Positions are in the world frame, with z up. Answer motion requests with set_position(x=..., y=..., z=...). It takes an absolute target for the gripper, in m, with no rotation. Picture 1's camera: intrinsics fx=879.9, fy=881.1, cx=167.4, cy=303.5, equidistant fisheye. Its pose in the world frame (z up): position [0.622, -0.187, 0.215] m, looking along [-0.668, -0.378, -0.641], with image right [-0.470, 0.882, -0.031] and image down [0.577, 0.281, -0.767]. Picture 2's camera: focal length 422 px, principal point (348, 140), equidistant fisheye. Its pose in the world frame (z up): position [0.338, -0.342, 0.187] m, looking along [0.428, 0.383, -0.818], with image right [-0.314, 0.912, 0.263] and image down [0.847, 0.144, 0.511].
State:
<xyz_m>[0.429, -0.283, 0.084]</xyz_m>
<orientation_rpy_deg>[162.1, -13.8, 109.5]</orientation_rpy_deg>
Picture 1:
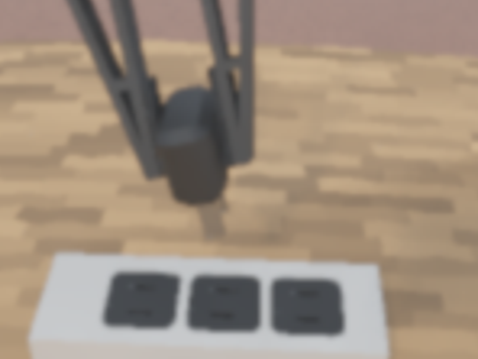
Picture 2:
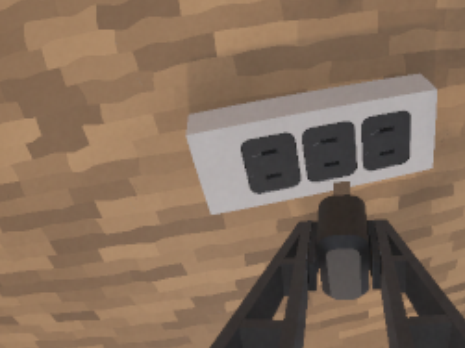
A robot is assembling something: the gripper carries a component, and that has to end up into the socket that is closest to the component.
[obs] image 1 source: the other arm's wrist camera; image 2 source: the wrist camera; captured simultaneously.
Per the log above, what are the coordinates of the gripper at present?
[0.429, -0.283, 0.084]
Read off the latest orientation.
[162.1, -13.8, 109.5]
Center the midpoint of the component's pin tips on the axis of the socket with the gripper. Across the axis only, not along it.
set_position(x=0.428, y=-0.281, z=0.084)
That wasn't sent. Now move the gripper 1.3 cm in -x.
set_position(x=0.416, y=-0.283, z=0.084)
